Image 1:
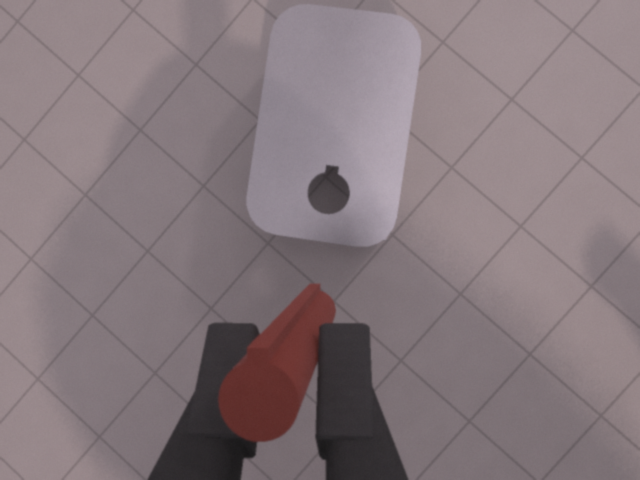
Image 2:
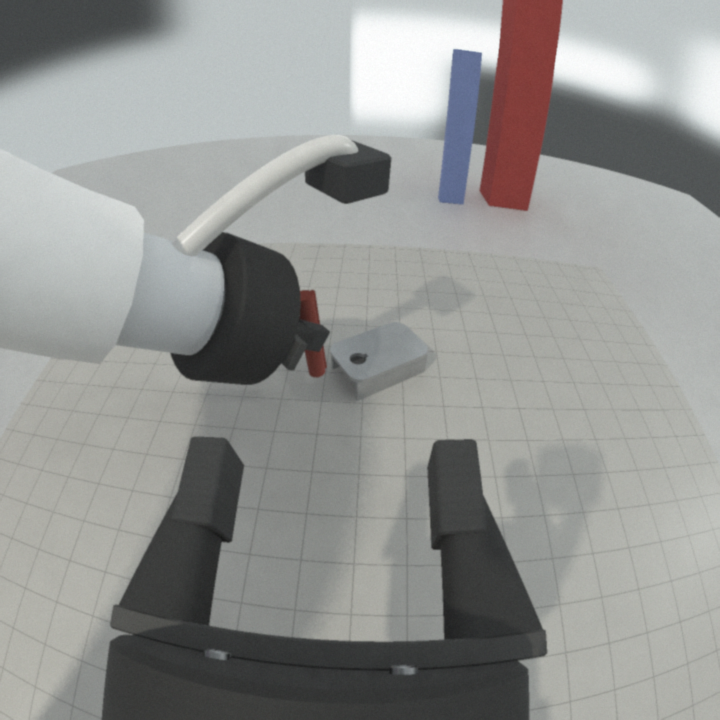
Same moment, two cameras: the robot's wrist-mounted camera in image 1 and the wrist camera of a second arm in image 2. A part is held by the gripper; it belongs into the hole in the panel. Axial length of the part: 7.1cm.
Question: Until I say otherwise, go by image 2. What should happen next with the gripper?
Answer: Tilt the part's tail end 5 degrees right, pivoting on its tip. Roll it 9 degrees clockwise, as seen from its tail end. Move the part 32.6 mm right and 18.5 mm away from the camera. Then slide it straight in.
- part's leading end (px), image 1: x=315, y=310
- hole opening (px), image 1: x=328, y=192
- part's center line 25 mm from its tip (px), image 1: x=303, y=329
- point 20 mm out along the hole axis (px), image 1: x=325, y=184
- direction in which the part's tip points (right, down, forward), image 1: [0.12, -0.05, 0.99]
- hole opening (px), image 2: x=357, y=358
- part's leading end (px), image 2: x=317, y=371
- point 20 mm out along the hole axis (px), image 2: x=358, y=339
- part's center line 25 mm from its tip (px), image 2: x=312, y=347
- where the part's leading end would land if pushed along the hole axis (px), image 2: x=317, y=375
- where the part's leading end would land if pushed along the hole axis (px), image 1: x=316, y=308
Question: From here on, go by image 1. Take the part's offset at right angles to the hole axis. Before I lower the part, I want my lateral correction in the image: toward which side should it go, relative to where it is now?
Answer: The right.
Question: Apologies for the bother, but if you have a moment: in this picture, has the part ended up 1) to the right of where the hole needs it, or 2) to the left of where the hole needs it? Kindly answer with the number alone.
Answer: 2
